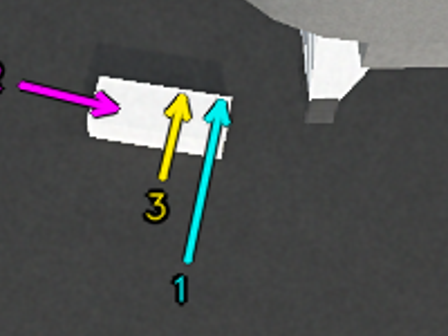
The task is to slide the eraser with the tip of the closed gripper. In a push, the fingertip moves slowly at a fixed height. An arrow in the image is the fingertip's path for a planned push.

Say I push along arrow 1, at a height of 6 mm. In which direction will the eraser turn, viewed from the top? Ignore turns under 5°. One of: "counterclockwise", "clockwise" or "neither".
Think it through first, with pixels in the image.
The push goes from (187, 260) to (221, 103).
In the image, it goes mostly up.
The center of mass is at (160, 117).
The push's line passes right of the center of mass.
Pushing up, right of the center of mass, turns it counterclockwise.
Answer: counterclockwise
